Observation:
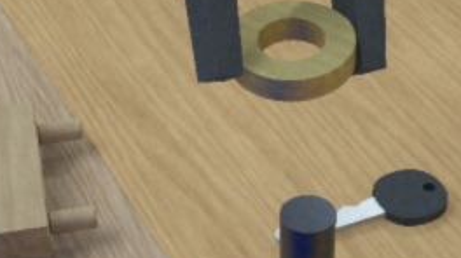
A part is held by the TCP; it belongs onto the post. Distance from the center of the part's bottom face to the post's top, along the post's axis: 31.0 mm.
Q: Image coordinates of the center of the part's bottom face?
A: (292, 61)

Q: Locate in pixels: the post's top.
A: (308, 213)

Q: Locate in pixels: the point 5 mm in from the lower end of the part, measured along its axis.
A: (291, 40)

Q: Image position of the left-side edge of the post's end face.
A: (279, 213)

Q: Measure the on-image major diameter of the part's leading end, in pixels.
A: 126

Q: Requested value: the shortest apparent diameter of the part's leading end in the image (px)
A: 80

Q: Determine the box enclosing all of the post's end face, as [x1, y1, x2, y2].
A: [279, 194, 336, 232]

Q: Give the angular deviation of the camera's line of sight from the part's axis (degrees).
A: 51

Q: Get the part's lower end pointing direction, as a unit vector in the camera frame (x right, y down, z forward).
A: [0.00, 0.70, 0.72]

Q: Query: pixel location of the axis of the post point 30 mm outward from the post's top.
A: (311, 94)

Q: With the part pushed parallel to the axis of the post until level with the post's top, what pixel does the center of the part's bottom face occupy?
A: (290, 184)

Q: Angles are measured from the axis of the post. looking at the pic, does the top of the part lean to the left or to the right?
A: left

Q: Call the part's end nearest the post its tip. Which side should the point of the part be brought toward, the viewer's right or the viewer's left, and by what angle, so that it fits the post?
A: The viewer's left, 2°

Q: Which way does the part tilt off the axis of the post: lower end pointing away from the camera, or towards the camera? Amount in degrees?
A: 5 degrees away

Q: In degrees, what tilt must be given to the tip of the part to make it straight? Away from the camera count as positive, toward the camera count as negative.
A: -5°

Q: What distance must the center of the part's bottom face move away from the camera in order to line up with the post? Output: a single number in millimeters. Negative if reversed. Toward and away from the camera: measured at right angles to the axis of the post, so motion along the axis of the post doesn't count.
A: -9.2

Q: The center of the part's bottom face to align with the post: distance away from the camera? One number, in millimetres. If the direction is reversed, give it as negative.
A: -9.2
